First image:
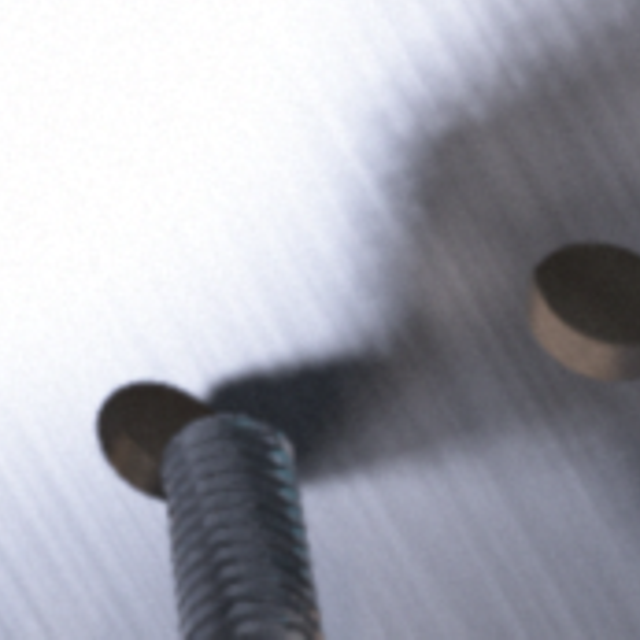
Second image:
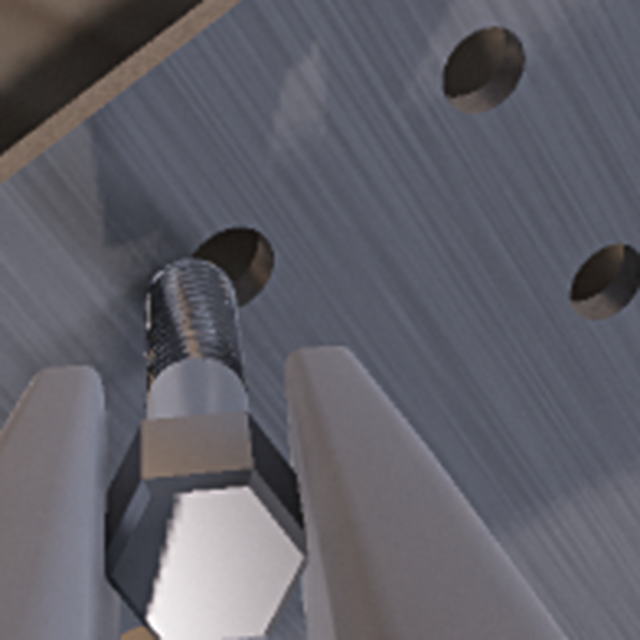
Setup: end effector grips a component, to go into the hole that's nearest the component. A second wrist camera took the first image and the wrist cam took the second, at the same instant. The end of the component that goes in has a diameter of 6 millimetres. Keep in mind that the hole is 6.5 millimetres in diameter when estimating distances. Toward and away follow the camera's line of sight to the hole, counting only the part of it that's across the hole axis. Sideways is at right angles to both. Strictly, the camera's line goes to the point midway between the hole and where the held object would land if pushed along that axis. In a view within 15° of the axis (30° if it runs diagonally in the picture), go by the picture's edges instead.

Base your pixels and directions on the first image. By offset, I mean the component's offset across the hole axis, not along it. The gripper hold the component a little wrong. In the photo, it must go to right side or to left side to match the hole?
Left side

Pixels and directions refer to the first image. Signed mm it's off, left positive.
-2.9 mm

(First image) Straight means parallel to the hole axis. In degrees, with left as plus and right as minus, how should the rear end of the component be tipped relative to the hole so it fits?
+22°

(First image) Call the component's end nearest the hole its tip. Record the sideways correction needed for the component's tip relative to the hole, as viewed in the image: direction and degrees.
Right, 22°

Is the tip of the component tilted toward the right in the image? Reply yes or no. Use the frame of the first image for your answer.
no

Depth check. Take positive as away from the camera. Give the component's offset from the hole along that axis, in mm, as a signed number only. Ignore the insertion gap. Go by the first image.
-1.7

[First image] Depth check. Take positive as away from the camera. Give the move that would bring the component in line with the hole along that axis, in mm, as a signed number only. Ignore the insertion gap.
+1.7

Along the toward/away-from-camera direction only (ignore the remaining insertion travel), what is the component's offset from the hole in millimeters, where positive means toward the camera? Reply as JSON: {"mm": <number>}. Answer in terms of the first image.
{"mm": 1.7}
